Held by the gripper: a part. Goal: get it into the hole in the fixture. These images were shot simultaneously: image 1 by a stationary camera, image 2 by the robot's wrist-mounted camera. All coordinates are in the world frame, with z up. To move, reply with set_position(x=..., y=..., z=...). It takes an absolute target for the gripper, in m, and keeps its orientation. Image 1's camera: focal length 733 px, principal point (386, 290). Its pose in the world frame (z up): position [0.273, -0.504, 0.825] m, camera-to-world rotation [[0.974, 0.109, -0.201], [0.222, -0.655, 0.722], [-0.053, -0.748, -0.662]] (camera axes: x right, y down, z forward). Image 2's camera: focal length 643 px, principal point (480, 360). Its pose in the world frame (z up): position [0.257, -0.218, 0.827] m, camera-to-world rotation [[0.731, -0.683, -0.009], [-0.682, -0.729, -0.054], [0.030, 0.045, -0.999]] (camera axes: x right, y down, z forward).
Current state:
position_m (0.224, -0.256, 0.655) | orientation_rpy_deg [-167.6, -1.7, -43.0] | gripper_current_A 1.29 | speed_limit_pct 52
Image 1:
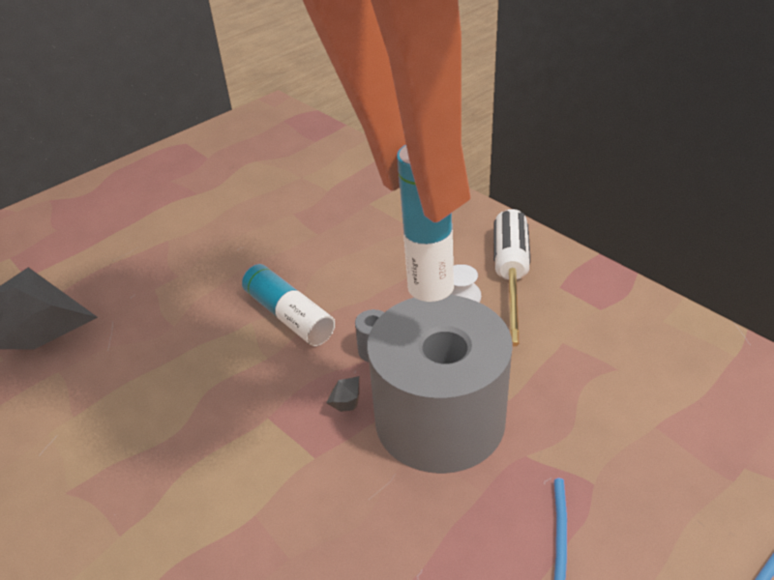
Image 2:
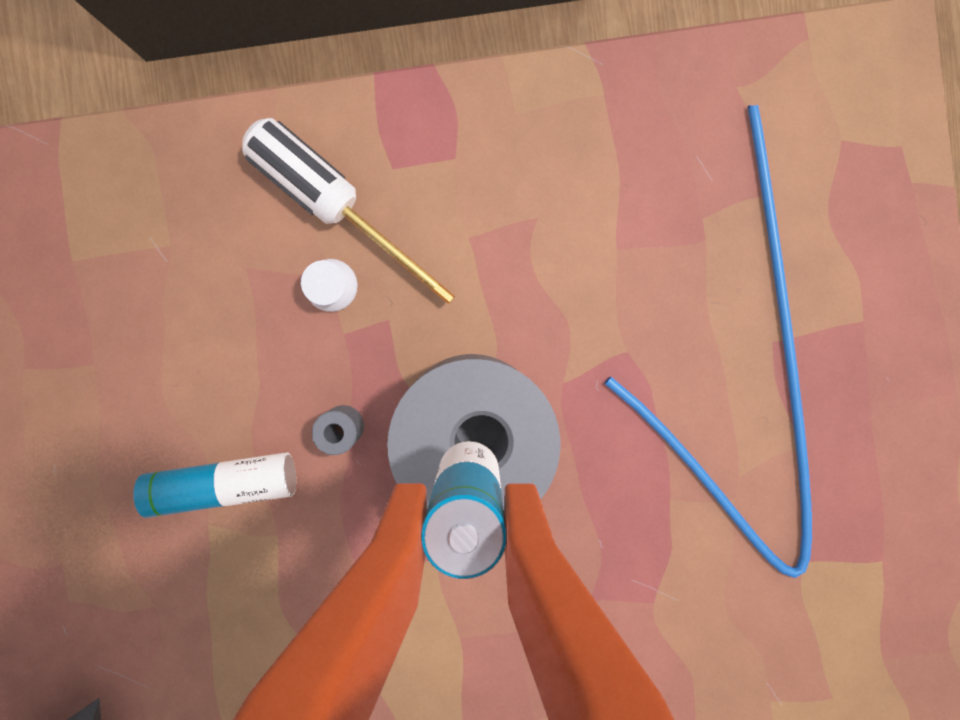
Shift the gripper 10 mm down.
set_position(x=0.224, y=-0.256, z=0.645)

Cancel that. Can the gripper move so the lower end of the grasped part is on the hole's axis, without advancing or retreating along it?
set_position(x=0.231, y=-0.257, z=0.655)
